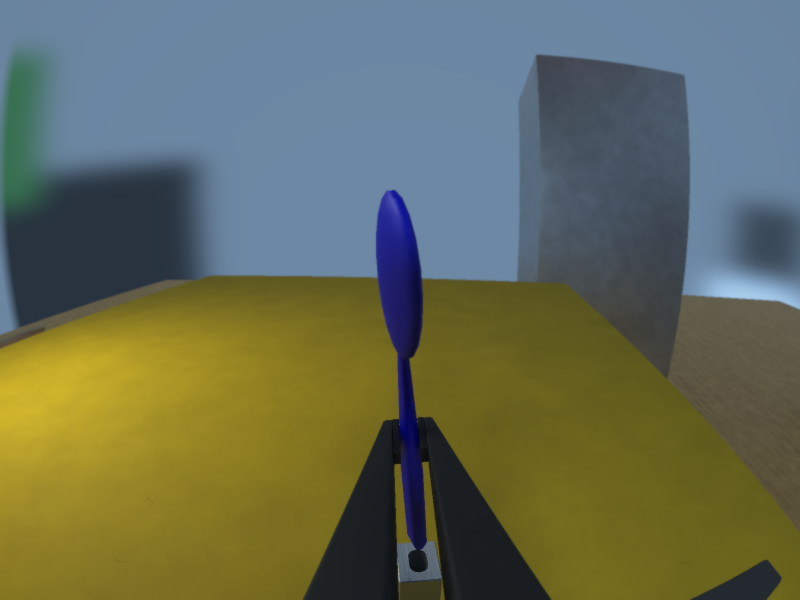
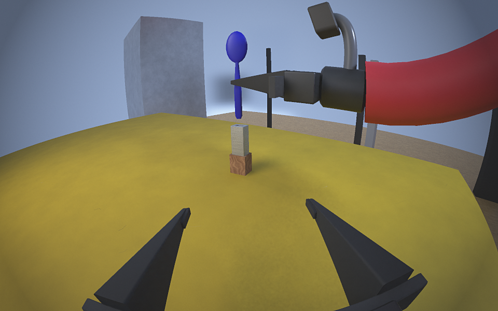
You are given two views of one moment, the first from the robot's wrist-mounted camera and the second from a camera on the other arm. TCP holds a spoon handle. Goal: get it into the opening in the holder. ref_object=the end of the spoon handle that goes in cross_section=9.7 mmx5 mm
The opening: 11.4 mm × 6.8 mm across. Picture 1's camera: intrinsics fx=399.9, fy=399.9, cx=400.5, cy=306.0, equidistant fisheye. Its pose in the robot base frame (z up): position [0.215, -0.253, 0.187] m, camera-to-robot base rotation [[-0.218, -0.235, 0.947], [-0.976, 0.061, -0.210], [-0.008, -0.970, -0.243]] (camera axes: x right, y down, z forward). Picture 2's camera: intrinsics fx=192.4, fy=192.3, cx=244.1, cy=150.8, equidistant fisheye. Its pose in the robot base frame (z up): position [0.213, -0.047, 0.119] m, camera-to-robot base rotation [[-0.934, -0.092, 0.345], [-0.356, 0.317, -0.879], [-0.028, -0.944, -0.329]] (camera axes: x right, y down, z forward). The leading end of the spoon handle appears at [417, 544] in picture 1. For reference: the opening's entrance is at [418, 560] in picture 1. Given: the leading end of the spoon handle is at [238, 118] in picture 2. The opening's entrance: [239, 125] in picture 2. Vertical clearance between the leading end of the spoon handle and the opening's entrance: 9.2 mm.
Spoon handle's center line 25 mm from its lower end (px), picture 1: [413, 495]
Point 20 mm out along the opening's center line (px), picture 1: [419, 524]
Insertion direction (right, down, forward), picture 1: [0.01, 0.97, 0.24]
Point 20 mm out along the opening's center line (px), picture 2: [239, 110]
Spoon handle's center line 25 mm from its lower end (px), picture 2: [238, 100]
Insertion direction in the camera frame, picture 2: [0.03, 0.94, 0.33]
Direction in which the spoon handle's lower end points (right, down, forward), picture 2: [0.03, 0.92, 0.40]
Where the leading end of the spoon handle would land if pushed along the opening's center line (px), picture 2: [239, 125]
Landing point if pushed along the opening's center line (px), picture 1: [417, 559]

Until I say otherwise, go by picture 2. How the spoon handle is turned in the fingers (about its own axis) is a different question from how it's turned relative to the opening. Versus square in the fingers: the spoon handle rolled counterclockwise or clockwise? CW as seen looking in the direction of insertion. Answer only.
Counterclockwise

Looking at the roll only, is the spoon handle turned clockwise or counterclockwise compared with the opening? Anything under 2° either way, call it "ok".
Counterclockwise

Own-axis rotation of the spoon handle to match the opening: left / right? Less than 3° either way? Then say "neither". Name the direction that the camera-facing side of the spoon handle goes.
Left

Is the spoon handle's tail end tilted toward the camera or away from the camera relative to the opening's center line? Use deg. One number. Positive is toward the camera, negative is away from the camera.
+4.4
